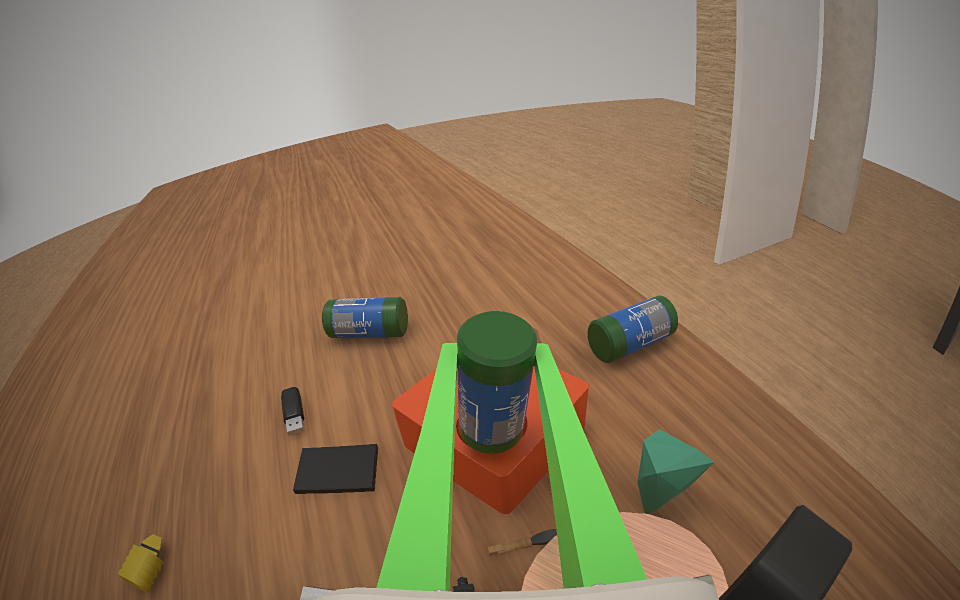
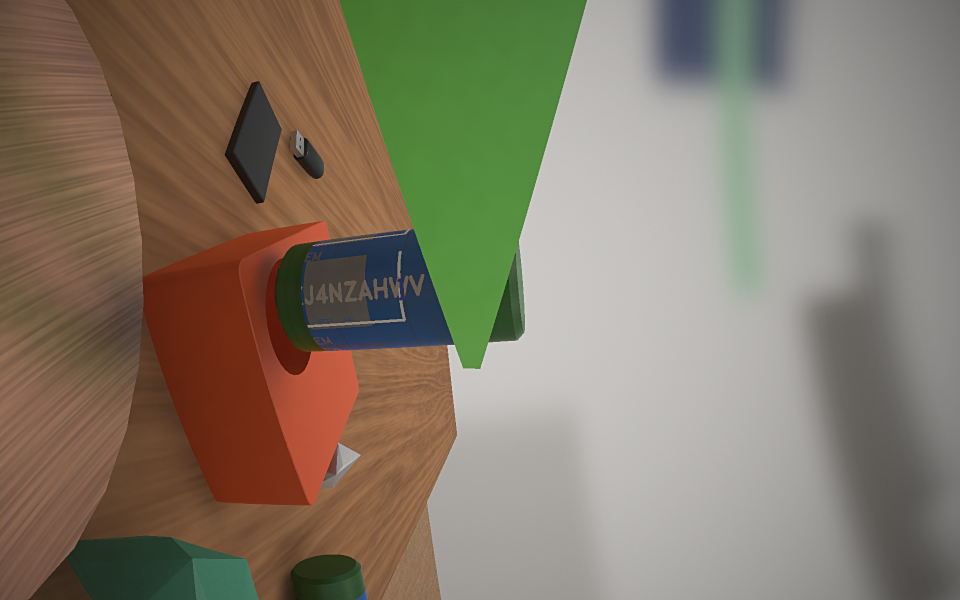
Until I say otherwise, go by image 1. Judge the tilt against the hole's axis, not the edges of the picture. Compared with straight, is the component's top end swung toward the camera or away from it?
The top end is swung toward the camera.
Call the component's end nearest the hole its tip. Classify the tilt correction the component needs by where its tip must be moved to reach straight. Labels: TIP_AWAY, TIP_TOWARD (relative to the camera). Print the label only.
TIP_TOWARD
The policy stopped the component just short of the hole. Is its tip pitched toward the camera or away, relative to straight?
Its tip is pitched away from the camera.
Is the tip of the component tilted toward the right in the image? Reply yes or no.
no
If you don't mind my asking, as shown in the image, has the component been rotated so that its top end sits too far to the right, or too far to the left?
Its top end sits 6° too far to the right.
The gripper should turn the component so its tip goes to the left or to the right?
So the tip goes to the right.
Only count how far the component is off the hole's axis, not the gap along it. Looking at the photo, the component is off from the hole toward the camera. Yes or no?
Yes
